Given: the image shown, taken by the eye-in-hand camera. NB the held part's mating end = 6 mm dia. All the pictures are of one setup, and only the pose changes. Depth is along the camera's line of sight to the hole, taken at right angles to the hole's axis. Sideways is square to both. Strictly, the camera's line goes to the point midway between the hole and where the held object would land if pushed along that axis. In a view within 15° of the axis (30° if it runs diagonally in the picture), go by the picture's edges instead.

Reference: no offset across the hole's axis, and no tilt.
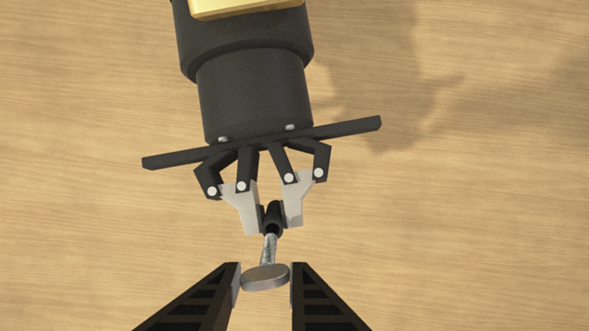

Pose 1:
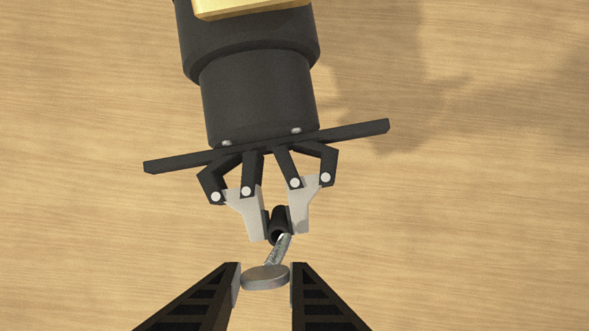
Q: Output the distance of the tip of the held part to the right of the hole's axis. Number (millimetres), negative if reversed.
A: +4

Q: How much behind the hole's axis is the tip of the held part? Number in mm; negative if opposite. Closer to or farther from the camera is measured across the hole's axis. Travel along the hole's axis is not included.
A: -2
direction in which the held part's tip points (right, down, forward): [0.18, -0.19, 0.97]
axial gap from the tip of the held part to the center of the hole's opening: 6 mm

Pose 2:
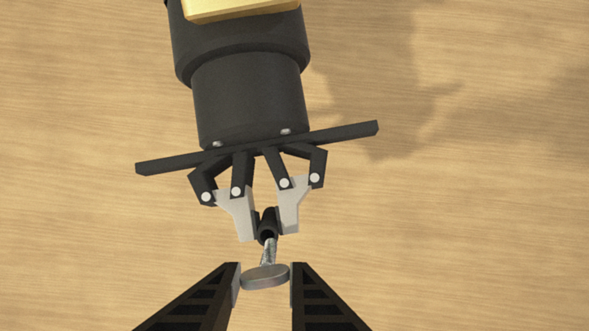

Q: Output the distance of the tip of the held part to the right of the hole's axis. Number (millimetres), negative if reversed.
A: +2

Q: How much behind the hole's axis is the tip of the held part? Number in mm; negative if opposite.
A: +1
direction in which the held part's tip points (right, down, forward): [0.00, -0.11, 0.99]
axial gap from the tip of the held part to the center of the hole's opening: 7 mm

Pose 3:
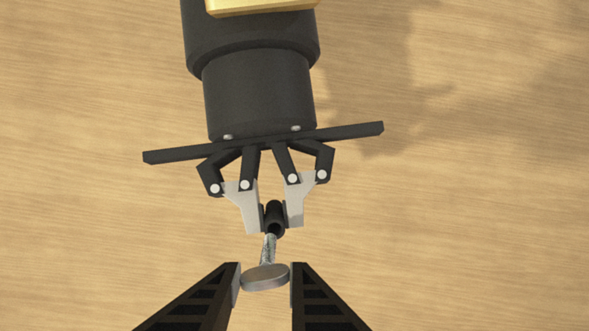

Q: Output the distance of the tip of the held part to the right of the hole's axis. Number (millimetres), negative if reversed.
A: -2

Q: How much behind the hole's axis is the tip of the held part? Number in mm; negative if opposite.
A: 0
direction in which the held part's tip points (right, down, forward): [-0.01, -0.18, 0.98]
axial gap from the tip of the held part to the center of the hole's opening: 13 mm

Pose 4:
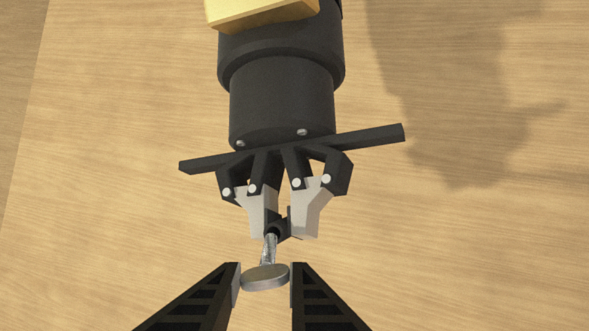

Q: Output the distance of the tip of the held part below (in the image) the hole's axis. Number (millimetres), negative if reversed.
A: +2

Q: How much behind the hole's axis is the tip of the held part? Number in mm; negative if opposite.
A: -1
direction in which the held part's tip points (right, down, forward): [0.00, -0.18, 0.98]
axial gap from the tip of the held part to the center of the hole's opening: 6 mm

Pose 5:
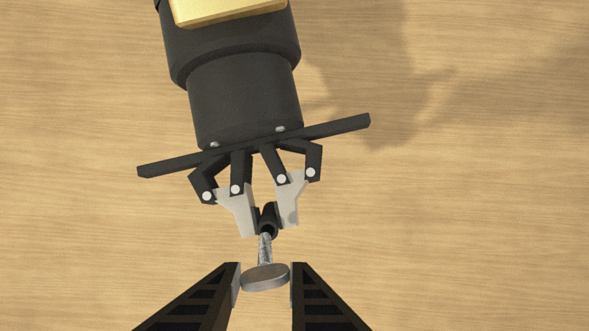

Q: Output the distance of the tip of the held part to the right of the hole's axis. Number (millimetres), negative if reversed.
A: -1

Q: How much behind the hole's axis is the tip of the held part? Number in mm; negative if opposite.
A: -2
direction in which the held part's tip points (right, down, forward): [-0.07, -0.19, 0.98]
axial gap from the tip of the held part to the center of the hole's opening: 14 mm

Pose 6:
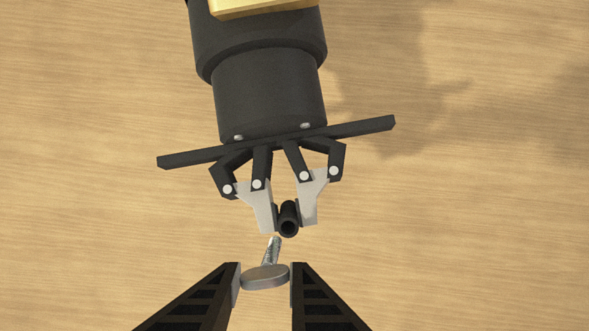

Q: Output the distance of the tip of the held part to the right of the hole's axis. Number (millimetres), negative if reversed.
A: -5

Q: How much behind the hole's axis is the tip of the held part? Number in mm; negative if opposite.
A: +3
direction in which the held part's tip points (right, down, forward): [0.06, -0.14, 0.99]
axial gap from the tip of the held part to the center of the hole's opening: 11 mm

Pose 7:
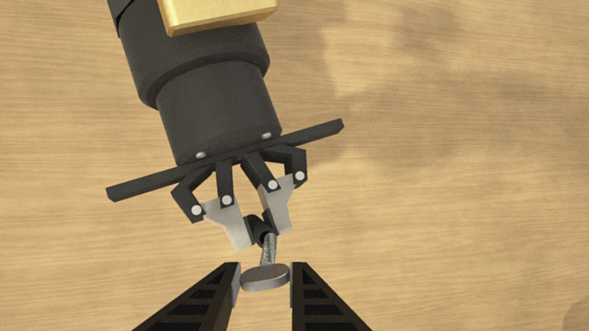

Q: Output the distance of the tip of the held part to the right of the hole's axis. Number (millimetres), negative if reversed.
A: 0

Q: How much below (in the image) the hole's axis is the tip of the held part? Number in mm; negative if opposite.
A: -2
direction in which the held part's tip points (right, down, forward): [0.00, -0.18, 0.98]
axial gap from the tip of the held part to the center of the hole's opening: 10 mm
